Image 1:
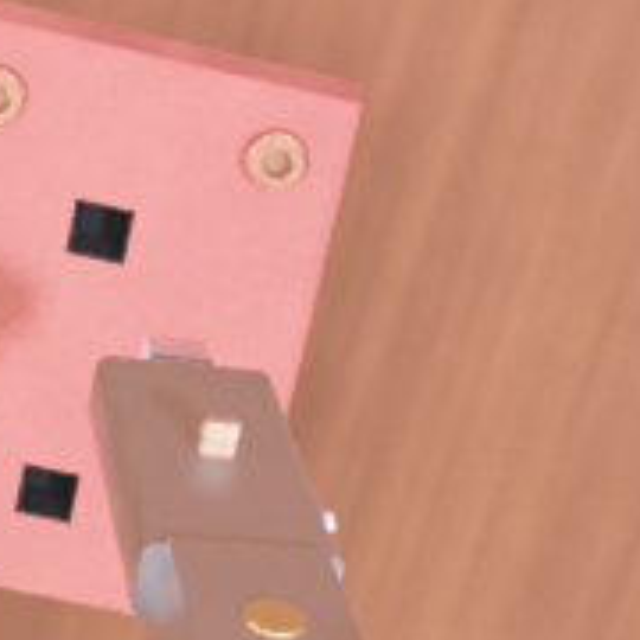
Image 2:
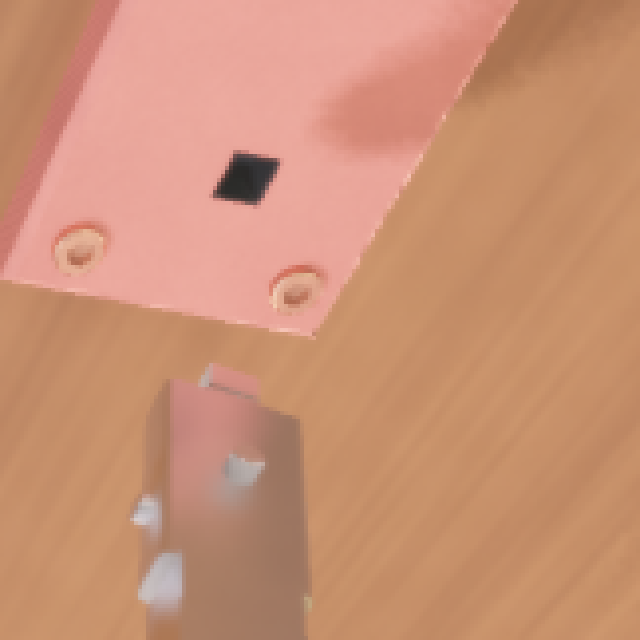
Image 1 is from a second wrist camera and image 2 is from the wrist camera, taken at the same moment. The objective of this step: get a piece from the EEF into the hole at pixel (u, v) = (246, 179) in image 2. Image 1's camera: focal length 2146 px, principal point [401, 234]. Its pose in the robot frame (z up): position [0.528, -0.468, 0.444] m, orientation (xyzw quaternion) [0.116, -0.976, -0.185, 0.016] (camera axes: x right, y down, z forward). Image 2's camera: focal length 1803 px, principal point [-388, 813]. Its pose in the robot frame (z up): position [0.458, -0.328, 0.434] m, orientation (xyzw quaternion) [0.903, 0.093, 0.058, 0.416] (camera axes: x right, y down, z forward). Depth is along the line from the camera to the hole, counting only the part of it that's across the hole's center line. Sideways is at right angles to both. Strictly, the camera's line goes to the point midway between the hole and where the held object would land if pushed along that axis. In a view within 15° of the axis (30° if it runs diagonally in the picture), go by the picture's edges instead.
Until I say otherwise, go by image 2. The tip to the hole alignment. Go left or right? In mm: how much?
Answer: Right, 8.5 mm
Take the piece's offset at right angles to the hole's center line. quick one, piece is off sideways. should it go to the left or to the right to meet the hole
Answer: to the right
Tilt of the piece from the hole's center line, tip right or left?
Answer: Right
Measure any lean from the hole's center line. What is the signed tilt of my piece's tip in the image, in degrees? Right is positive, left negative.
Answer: 10°
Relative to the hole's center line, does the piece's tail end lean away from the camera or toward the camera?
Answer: Toward
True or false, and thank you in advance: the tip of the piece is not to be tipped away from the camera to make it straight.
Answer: True
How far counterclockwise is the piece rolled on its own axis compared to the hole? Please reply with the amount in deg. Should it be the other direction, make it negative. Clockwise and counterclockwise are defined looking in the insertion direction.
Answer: +1
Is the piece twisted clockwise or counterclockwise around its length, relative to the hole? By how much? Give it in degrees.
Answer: Counterclockwise, 1 degree
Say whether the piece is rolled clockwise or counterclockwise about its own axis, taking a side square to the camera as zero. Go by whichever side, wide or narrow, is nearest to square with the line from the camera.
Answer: Clockwise
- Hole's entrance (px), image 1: [100, 232]
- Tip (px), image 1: [169, 362]
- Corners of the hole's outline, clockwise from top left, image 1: [78, 200], [132, 213], [122, 262], [68, 250]
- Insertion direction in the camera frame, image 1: [0.01, -0.36, 0.93]
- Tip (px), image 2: [223, 389]
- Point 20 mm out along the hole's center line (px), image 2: [306, 305]
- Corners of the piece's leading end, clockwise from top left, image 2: [210, 361], [258, 377], [235, 417], [188, 402]
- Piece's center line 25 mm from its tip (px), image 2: [224, 578]
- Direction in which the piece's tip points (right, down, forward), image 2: [0.22, -0.71, 0.67]
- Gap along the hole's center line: 28.8 mm
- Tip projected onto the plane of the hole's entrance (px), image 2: [146, 200]
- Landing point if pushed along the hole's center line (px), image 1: [209, 210]
